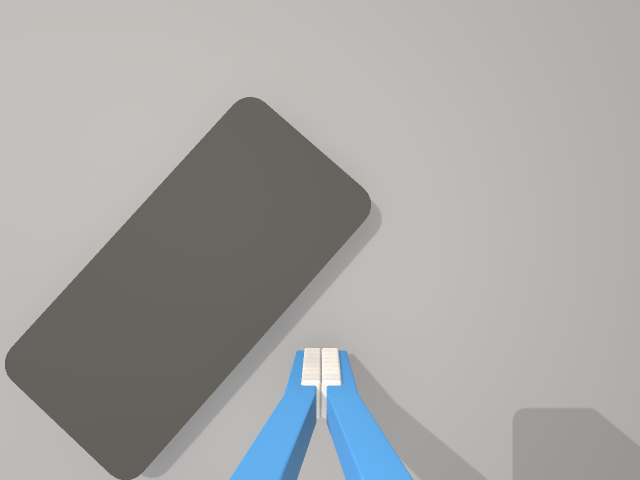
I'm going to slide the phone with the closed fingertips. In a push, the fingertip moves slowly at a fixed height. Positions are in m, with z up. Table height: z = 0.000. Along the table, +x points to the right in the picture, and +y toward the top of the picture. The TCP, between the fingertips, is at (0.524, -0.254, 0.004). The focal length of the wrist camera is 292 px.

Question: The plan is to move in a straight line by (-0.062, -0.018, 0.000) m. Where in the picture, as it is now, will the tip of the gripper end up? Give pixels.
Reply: (169, 409)

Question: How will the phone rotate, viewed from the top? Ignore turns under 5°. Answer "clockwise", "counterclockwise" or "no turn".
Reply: clockwise
